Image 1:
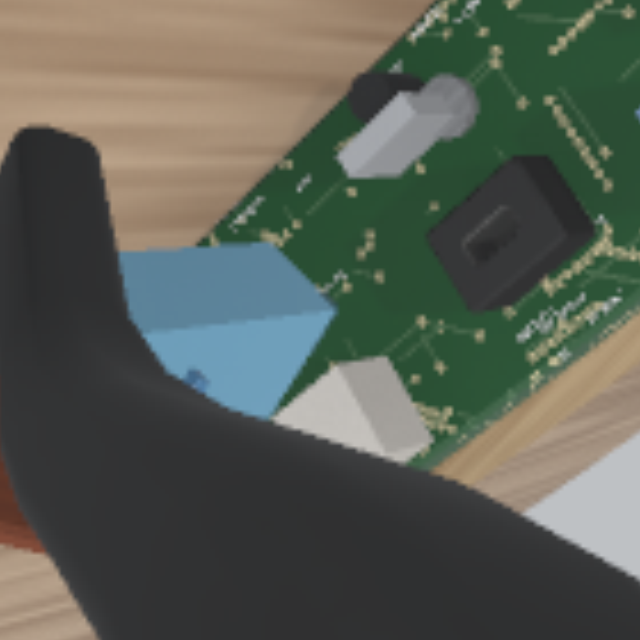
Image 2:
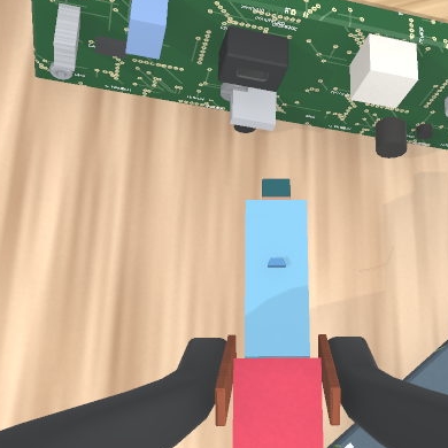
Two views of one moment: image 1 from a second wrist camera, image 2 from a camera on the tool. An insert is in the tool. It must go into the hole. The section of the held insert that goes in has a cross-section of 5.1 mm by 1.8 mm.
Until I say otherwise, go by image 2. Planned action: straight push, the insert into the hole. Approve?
No. Turn the insert 16 degrees clockwise, as seen from its back end. Move the insert 4.8 mm left and 2.8 mm farther from the camera. Then push it straight in.
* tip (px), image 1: (318, 324)
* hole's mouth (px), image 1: (491, 236)
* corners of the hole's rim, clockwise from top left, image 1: (462, 244), (506, 205), (521, 228), (476, 266)
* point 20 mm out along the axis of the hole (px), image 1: (362, 248)
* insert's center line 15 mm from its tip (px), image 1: (179, 342)
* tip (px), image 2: (276, 180)
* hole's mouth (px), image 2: (252, 74)
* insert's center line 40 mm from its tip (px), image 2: (277, 403)
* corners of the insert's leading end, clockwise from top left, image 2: (261, 178), (290, 178), (290, 182), (261, 182)
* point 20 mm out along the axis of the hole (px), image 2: (249, 165)
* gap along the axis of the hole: 24.6 mm
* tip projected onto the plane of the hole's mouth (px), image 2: (277, 66)
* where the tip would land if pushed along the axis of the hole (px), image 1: (483, 298)

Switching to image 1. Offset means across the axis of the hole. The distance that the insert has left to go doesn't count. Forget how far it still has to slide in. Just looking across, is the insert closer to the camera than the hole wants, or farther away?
farther away

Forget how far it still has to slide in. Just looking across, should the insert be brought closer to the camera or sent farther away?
closer
